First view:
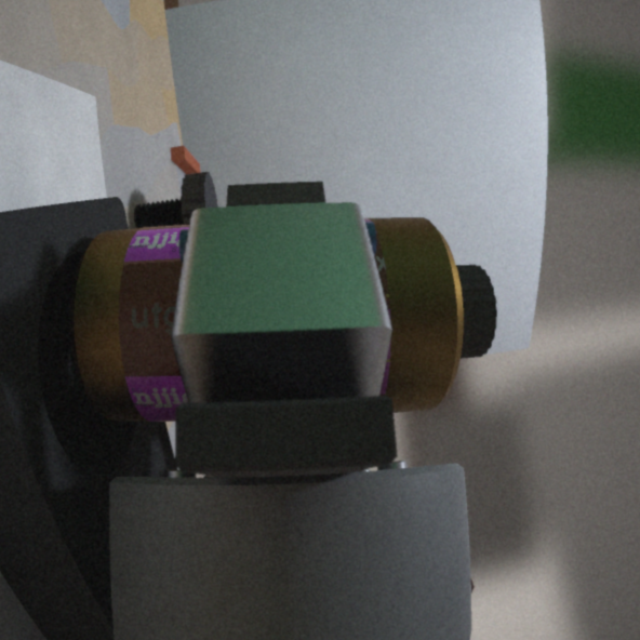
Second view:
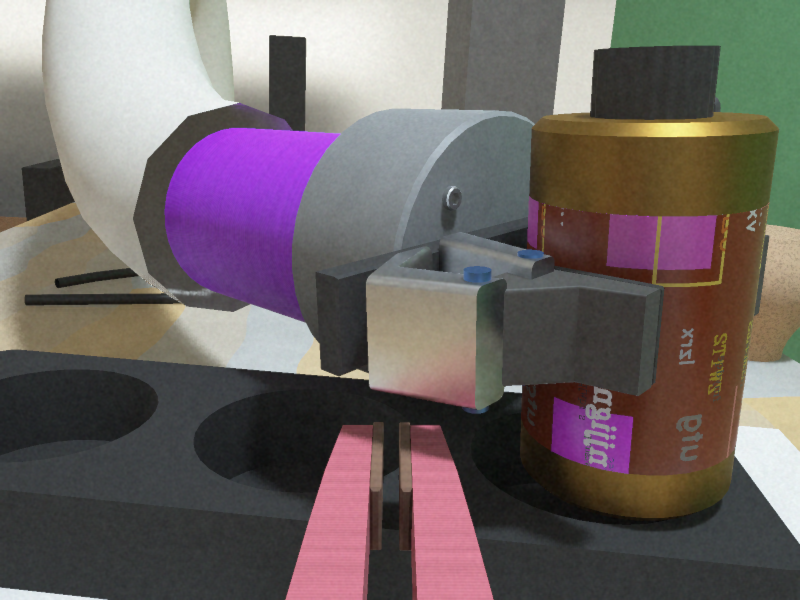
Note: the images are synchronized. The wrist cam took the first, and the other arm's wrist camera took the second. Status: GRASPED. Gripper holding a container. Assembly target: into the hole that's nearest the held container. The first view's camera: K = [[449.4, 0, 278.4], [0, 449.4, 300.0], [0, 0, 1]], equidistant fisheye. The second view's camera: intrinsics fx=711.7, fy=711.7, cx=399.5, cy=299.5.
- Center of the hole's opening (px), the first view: (99, 363)
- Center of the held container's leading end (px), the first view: (107, 325)
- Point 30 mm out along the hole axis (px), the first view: (228, 353)
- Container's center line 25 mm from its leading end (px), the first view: (212, 322)
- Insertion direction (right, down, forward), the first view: [-0.99, 0.10, 0.04]
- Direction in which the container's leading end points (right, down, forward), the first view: [-1.00, 0.04, 0.00]
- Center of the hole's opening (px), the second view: (583, 459)
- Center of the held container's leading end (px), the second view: (620, 467)
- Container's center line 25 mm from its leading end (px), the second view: (629, 360)
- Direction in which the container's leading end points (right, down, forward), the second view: [0.02, 0.95, 0.30]
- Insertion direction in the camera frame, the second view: [-0.05, 0.96, 0.28]
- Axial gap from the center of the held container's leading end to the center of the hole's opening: 2 mm
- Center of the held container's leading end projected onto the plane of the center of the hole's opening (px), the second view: (619, 473)
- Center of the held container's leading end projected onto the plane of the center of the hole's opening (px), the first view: (101, 326)
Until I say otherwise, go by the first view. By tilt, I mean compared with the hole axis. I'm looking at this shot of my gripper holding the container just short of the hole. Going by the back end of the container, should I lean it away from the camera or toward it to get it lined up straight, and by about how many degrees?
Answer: Toward the camera, 3°
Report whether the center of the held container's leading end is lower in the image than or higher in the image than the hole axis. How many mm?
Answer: 8 mm higher
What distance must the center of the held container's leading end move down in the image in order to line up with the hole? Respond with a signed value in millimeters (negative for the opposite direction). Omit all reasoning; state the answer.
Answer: 8
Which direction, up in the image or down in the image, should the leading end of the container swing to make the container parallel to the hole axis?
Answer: Down
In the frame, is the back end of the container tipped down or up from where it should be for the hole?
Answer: down
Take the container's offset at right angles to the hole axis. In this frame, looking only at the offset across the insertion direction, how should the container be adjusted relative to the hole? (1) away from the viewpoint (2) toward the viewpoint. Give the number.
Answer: 2
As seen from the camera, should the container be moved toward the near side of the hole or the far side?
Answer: near
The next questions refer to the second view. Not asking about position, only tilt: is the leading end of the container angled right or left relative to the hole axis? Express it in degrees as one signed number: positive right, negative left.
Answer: 4
